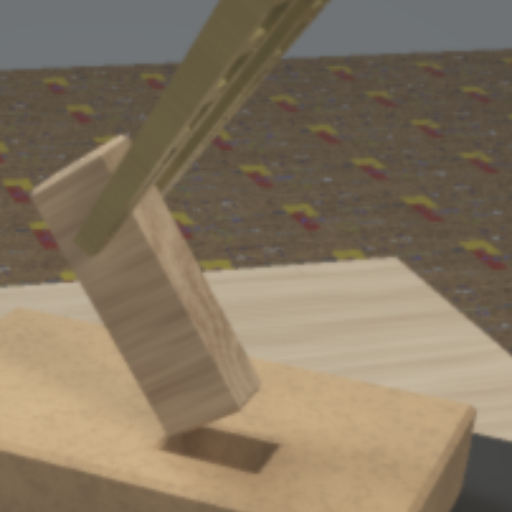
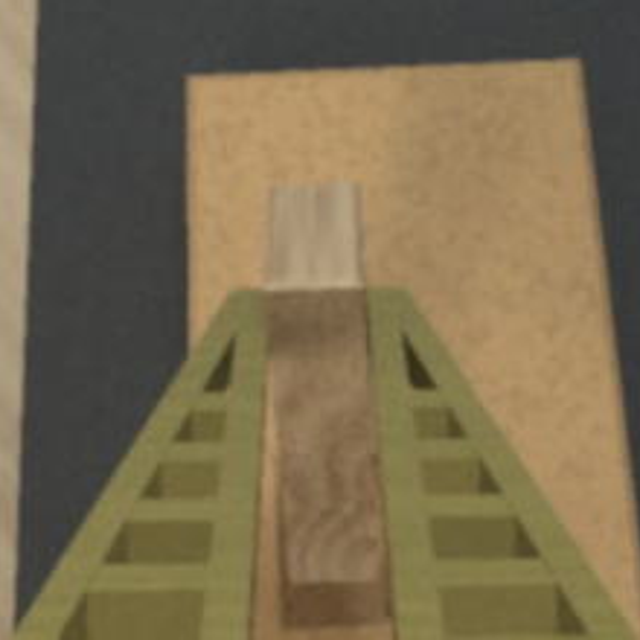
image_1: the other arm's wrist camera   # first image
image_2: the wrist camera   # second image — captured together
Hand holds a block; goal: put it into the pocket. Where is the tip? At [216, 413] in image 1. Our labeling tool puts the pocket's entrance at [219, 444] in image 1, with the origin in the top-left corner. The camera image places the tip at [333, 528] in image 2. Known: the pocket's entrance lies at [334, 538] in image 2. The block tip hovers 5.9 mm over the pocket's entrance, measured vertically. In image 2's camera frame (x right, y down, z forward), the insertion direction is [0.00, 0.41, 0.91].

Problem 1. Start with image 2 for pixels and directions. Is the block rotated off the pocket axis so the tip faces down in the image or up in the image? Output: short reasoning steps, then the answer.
Tip at [333, 528]
30 mm back along its center line: [322, 359]
If it were straight, that would be at [335, 514]
The difference has a component of 160.2 px up in the image
At about 9.43 px/mm, that's 160.2 / 9.43 = 17.0 mm
Its rear end leans asin(17.0 / 30) = 35° that way, so its tip points down in the image
Final answer: down
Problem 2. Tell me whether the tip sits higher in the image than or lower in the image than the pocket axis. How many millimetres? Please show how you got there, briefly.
Tip at [333, 528], pocket at [334, 538]
Gap along the axis ≈ 5.9 mm
Pushed straight in, it lands at [333, 530]
Its miss has a component of 8.2 px up in the image
Scale that way ≈ 8.33 px/mm
Offset = 8.2 / 8.33 = 1.0 mm
Final answer: higher, 1.0 mm
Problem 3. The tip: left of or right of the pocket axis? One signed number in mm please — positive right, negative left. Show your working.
Tip at [333, 528], pocket at [334, 538]
Gap along the axis ≈ 5.9 mm
Pushed straight in, it lands at [333, 530]
Its miss has a component of 0.4 px left
Scale that way ≈ 7.74 px/mm
Offset = 0.4 / 7.74 = 0.1 mm
Final answer: -0.1
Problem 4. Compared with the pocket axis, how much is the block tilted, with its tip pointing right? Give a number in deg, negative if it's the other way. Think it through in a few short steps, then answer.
Tip at [333, 528]
30 mm back along its center line: [322, 359]
If it were straight, that would be at [335, 514]
The difference has a component of 12.8 px left
At about 9.0 px/mm, that's 12.8 / 9.0 = 1.4 mm
Its rear end leans asin(1.4 / 30) = 3° that way, so its tip points right
Final answer: 3
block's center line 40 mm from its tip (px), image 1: [105, 214]
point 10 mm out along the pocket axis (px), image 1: [223, 394]
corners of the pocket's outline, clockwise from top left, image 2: [280, 462], [380, 458], [390, 617], [285, 622]
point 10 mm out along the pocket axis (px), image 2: [334, 535]
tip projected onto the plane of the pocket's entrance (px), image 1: [214, 442]
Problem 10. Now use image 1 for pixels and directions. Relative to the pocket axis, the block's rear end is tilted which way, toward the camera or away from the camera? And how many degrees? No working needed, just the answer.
away, 12 degrees
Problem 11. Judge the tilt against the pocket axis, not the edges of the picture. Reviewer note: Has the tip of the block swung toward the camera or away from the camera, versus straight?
The tip has swung 12° toward the camera.
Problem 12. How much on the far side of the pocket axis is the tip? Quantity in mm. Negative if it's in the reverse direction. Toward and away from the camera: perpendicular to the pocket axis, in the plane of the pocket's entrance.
0.3
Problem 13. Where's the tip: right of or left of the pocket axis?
left
